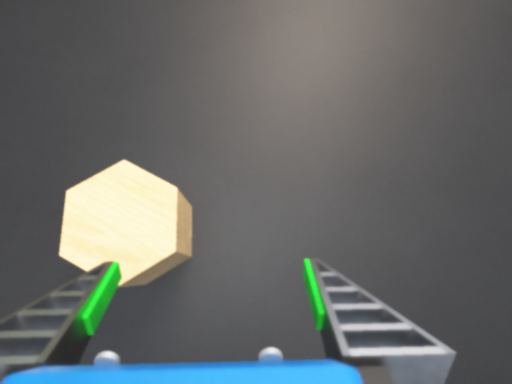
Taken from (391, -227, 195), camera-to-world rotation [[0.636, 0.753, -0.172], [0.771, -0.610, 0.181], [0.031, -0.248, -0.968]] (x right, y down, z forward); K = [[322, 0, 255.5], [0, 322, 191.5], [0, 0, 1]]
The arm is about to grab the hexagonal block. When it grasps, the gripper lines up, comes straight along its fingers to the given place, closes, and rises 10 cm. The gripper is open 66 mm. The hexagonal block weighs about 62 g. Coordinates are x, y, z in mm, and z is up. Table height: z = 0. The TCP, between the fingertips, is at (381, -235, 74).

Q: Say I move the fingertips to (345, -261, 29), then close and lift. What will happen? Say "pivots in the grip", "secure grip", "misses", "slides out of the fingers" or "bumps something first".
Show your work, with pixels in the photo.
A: Open fingertips: (68, 247) and (200, 245)
Their height above the table: 29 mm
Way in: clear.
The fingers overlap it by 24 mm from their tips.
Width at the pads: 51 mm
Once gripped, the pads press on it head-on.
Weight: about 62 g
Center of mass: (135, 227)
The pads can hold that.
Answer: secure grip

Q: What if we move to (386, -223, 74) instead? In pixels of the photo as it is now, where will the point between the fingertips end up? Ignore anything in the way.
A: (246, 256)

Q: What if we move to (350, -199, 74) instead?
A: (235, 148)
